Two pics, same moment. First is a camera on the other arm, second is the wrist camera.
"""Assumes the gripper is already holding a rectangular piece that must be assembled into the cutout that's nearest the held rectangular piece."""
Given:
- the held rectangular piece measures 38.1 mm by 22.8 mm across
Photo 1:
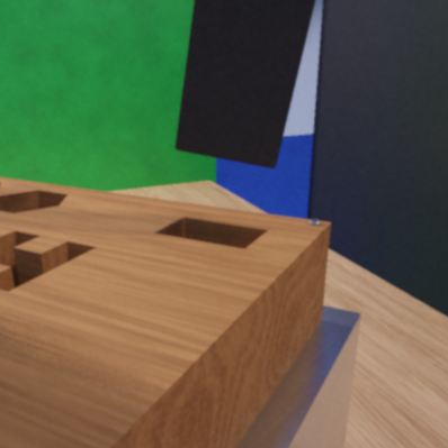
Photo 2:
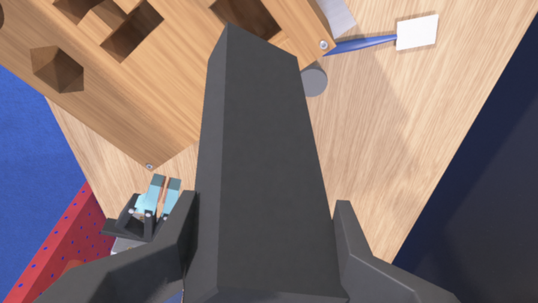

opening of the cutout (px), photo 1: (212, 230)
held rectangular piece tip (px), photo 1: (227, 151)
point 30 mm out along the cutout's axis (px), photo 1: (211, 159)
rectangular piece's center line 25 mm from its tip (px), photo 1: (239, 85)
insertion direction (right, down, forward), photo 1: [0.02, 0.92, 0.40]
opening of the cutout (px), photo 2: (249, 23)
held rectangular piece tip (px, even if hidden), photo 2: (252, 57)
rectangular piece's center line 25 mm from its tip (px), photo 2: (254, 89)
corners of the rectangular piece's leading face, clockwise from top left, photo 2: (228, 22), (294, 56), (272, 85), (210, 57)
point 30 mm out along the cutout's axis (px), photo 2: (244, 43)
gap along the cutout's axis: 33.7 mm
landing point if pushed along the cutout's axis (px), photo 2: (257, 33)
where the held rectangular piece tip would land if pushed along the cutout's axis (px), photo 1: (226, 233)
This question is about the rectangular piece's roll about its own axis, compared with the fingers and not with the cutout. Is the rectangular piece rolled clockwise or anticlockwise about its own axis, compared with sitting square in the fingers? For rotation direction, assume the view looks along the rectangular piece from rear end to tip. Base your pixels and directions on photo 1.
clockwise
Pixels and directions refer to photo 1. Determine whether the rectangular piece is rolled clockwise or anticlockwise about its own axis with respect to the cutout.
anticlockwise
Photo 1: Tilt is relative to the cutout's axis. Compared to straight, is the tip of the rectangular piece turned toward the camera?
No
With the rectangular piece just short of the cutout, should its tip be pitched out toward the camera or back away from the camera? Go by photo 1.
Out toward the camera
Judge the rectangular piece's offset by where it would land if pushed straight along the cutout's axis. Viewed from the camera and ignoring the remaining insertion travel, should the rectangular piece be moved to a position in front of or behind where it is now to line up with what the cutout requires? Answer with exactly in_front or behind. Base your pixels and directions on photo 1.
behind
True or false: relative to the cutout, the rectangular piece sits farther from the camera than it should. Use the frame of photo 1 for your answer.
False
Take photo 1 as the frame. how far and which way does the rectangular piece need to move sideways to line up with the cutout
6.1 mm left
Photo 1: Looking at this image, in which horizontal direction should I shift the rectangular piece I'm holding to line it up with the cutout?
To the left.
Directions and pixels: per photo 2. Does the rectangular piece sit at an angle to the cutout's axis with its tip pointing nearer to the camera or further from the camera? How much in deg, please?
8° nearer
